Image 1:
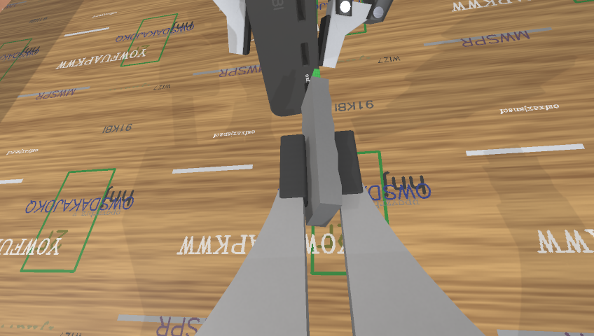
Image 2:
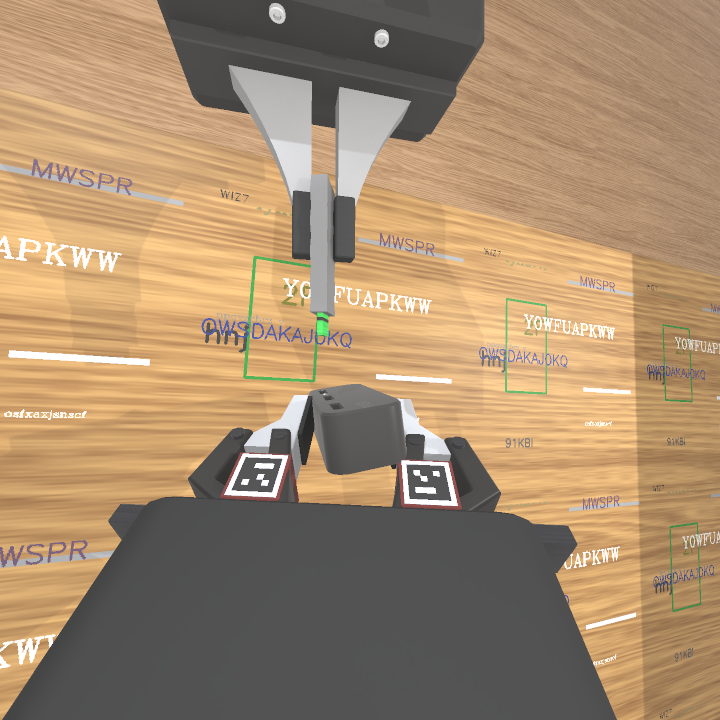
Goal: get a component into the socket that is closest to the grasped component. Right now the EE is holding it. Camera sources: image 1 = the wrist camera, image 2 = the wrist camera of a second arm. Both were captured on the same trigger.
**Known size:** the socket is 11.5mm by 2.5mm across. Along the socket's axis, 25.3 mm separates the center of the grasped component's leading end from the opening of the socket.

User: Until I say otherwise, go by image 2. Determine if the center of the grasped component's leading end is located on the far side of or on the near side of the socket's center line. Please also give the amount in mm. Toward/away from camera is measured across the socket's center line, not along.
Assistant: near side, 5.7 mm
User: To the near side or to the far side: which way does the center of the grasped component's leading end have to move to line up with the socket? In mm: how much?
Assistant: far side, 5.7 mm
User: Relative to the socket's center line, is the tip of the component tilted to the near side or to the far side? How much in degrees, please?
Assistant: near side, 0.7°
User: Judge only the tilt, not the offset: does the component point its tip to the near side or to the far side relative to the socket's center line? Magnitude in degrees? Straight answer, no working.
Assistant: near side, 0.7°
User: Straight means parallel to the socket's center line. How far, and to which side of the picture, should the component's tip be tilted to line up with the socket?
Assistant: 7.6° to the right
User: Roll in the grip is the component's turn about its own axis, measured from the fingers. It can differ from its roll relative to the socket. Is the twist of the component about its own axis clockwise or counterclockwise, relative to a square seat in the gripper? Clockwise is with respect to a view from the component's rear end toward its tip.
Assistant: clockwise
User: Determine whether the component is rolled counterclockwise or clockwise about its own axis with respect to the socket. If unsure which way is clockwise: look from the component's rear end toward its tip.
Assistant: clockwise
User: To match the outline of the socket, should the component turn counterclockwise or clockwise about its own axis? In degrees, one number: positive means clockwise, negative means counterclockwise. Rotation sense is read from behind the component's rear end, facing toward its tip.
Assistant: -18.9
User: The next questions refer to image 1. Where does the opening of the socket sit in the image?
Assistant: [305, 55]
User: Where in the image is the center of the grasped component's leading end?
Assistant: [313, 79]
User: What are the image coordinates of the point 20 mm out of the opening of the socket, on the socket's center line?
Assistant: [312, 82]
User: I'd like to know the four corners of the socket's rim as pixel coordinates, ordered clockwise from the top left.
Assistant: [301, 44], [306, 43], [308, 65], [303, 66]
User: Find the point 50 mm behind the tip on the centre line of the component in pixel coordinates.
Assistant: [321, 188]
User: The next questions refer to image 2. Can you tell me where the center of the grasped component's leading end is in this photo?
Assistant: [323, 335]
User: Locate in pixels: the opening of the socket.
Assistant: [328, 397]
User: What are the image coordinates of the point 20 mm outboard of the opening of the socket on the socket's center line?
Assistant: [322, 349]
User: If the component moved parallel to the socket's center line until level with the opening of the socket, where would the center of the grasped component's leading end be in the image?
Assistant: [331, 399]
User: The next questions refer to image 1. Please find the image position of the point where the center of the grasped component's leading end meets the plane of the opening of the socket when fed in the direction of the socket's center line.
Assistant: [303, 43]
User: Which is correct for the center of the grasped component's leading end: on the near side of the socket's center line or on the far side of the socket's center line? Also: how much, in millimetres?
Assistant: near side, 5.8 mm
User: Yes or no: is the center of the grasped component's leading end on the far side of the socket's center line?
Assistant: no
